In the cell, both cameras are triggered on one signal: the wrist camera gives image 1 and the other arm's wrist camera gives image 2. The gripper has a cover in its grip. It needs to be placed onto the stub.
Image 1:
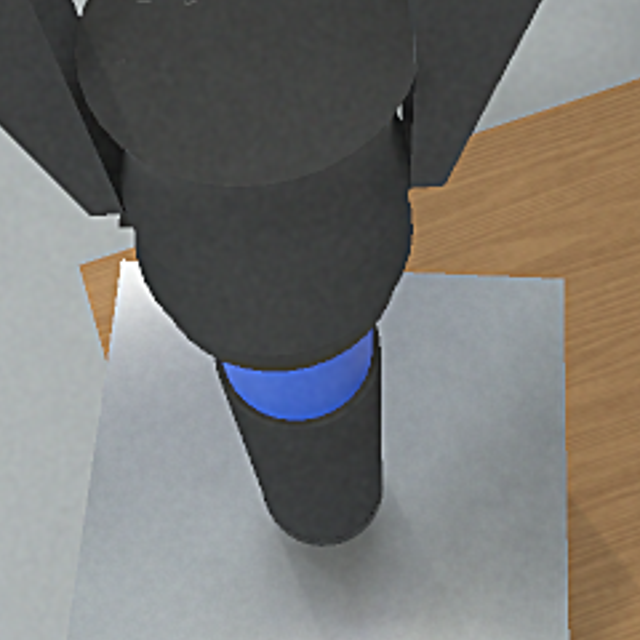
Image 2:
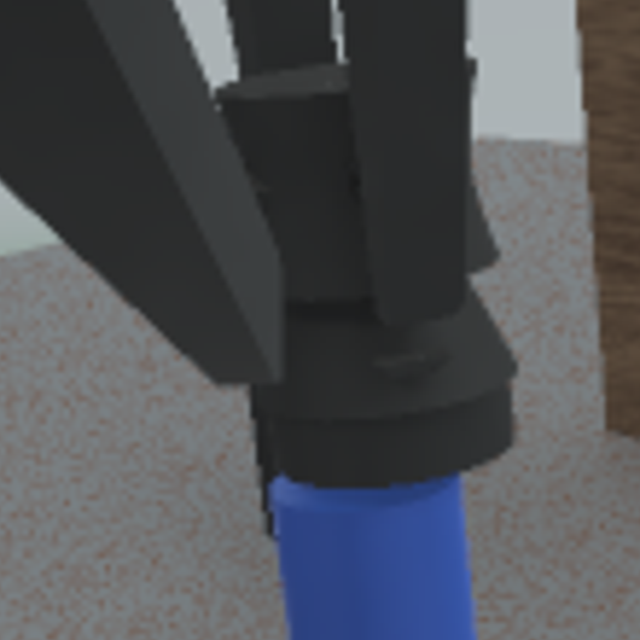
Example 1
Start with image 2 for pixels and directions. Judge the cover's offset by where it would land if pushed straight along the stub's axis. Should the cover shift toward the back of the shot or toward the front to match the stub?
Toward the front
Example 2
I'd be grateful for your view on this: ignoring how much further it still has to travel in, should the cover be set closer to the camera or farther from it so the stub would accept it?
closer
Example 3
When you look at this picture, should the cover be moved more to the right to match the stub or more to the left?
left
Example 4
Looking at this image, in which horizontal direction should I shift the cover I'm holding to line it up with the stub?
To the left.
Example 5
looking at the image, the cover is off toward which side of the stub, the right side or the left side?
the right side
